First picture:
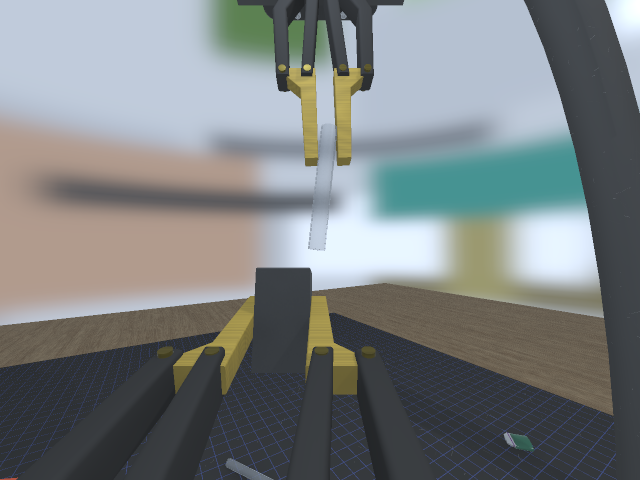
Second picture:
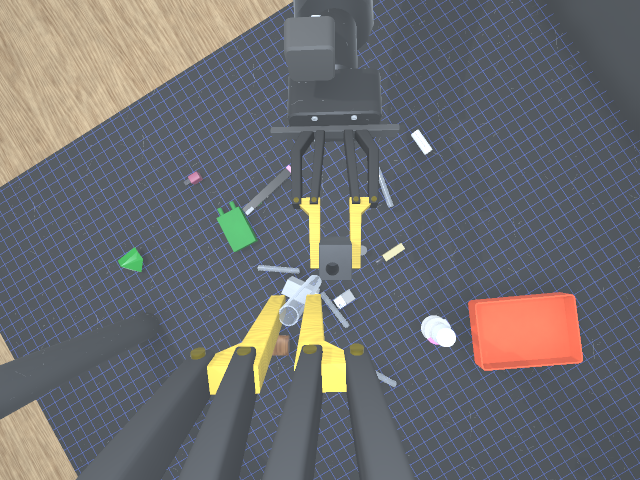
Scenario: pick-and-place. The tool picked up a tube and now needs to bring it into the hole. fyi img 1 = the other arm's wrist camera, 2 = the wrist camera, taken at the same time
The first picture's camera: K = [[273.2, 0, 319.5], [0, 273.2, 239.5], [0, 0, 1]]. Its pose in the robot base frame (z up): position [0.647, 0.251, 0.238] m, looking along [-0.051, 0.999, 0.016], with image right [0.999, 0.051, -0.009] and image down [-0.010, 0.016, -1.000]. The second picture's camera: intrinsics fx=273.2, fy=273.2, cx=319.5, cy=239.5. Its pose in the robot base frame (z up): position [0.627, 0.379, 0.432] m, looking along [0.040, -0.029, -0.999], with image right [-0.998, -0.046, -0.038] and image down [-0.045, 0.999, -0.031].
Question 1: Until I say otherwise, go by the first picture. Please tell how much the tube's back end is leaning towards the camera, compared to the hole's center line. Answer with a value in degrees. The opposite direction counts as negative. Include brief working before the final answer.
Tip at [316, 249]
50 mm back along its center line: [325, 163]
If it were straight, that would be at [316, 166]
The difference has a component of 3.3 px towards the camera
At about 0.79 px/mm, that's 3.3 / 0.79 = 4.2 mm
Its back end leans asin(4.2 / 50) = 5° that way, so its tip points away from the camera
Answer: +5
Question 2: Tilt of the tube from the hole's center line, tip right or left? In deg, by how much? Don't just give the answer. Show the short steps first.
Tip at [316, 249]
50 mm back along its center line: [325, 163]
If it were straight, that would be at [316, 166]
The difference has a component of 8.4 px right
At about 1.7 px/mm, that's 8.4 / 1.7 = 4.9 mm
Its back end leans asin(4.9 / 50) = 6° that way, so its tip points left
Answer: 6° left
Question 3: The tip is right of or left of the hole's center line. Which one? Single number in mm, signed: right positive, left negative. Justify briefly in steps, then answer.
Tip at [316, 249], hole at [292, 270]
Gap along the axis ≈ 12.4 mm
Pushed straight in, it lands at [316, 271]
Its miss has a component of 24.2 px right
Scale that way ≈ 1.86 px/mm
Offset = 24.2 / 1.86 = 13.0 mm
Answer: +13.0
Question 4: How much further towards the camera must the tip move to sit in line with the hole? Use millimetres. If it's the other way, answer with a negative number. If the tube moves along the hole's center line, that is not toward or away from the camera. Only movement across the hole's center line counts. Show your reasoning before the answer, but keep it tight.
The first picture: tip at [316, 249], hole at [292, 270]
The second picture: tip at [314, 281], hole at [332, 268]
Let g be the gap along the axis, d the offset away from the first picture's camera, and s the offset to the right in the first picture
s ≈ 13.0 mm
In the first picture it looks 11.9 mm out along the axis: 1.0 g - 0.08 d = 11.9
In the second picture it looks 9.0 mm out along the axis: 0.25 g + 0.97 d + 0.06 s = 9.0
Solving: g = 12.3 mm, d = 5.3 mm
Answer: +5.3
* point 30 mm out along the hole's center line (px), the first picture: [293, 216]
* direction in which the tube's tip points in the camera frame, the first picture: [-0.10, 0.99, -0.11]
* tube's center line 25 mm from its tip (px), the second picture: [308, 290]
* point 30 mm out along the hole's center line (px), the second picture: [332, 280]
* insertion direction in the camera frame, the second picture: [0.05, -0.15, 0.99]
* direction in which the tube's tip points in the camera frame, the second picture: [0.15, -0.07, 0.99]
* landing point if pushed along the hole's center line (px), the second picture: [315, 276]
